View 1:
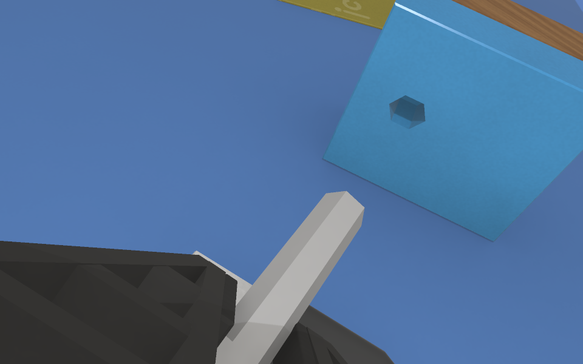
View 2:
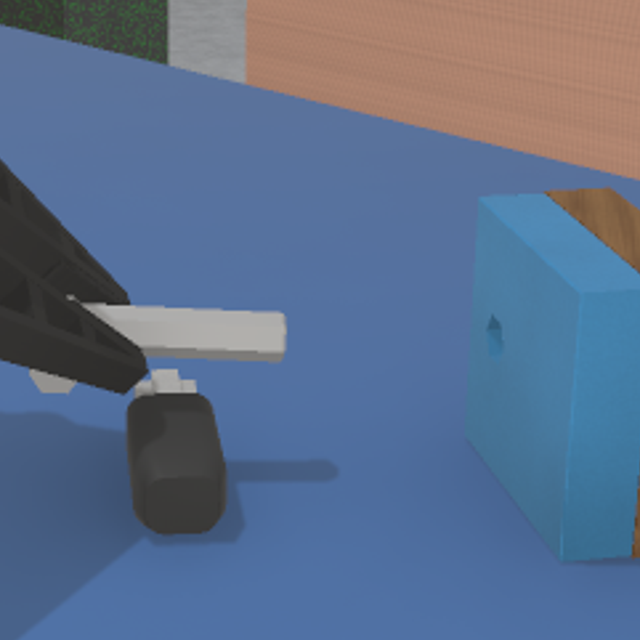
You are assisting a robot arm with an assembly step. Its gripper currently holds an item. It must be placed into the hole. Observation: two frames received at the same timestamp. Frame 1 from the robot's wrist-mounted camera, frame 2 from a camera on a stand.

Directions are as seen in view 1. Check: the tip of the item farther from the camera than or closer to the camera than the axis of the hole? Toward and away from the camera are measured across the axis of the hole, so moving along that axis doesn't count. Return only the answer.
Closer
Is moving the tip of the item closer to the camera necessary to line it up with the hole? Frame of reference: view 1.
No
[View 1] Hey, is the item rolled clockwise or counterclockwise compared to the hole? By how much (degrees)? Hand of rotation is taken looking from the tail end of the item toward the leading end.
Clockwise, 14°
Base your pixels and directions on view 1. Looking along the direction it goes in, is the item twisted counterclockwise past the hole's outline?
No.
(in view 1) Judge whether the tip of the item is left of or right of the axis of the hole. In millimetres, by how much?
Left, 5 mm
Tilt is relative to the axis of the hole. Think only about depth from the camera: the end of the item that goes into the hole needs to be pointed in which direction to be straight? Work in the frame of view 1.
Toward the camera
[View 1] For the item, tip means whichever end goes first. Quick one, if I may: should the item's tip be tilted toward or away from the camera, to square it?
Toward
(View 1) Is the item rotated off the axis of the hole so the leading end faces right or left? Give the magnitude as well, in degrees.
Right, 9°
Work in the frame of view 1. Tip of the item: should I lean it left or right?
Left.
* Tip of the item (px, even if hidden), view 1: (344, 208)
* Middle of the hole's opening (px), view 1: (407, 112)
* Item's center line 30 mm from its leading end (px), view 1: (264, 318)
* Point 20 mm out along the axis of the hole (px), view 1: (388, 162)
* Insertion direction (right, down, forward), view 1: [0.35, -0.63, 0.69]
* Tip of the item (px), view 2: (284, 337)
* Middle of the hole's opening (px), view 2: (495, 339)
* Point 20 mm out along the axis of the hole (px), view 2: (390, 346)
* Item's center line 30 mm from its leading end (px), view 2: (119, 330)
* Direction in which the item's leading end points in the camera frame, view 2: [0.99, 0.05, 0.09]
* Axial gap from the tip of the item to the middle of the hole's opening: 39 mm
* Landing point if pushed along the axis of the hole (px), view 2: (486, 324)
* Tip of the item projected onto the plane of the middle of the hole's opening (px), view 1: (390, 100)
